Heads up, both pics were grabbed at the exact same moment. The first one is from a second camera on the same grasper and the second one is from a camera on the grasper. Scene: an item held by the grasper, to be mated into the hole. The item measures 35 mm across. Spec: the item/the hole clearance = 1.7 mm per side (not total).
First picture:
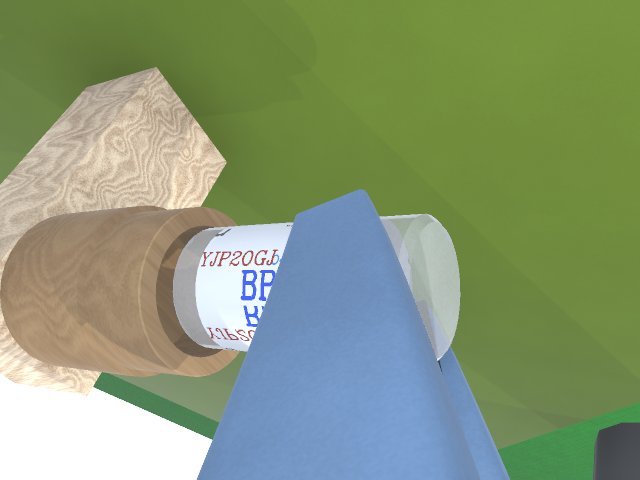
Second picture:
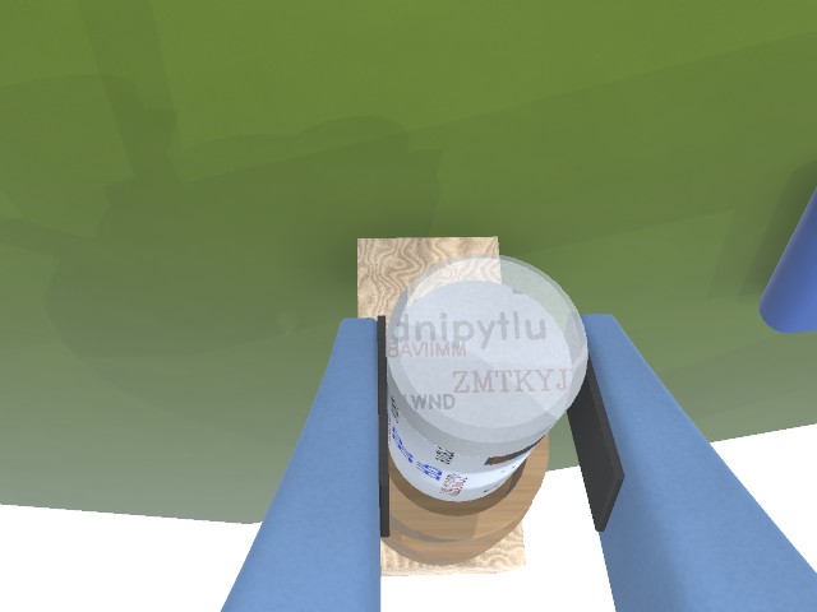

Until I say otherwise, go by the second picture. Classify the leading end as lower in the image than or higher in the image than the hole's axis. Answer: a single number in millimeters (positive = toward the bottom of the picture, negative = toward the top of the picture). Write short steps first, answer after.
Leading end at (454, 433), hole at (454, 439)
Gap along the axis ≈ 1.7 mm
Pushed straight in, it lands at (454, 434)
Its miss has a component of 5.1 px toward the top of the picture
Scale that way ≈ 3.82 px/mm
Offset = 5.1 / 3.82 = 1.3 mm
Answer: -1.3
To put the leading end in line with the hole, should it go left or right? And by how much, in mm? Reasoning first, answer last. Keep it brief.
Leading end at (454, 433), hole at (454, 439)
Gap along the axis ≈ 1.7 mm
Pushed straight in, it lands at (454, 434)
Its miss has a component of 0.2 px right
Scale that way ≈ 3.86 px/mm
Offset = 0.2 / 3.86 = 0.1 mm
Answer: Left, 0.1 mm
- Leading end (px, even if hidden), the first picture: (213, 287)
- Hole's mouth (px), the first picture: (206, 290)
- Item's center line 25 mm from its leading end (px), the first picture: (281, 288)
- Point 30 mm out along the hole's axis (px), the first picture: (289, 291)
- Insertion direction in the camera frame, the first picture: [-0.84, 0.04, 0.54]
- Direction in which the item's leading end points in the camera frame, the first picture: [-0.84, 0.04, 0.54]
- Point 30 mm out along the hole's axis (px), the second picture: (465, 409)
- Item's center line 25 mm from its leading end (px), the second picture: (464, 407)
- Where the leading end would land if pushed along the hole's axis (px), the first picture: (208, 287)
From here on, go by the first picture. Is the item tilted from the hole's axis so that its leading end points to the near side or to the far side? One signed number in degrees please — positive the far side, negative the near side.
0
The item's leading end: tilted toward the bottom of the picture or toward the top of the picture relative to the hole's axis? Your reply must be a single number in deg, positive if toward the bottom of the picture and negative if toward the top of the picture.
0
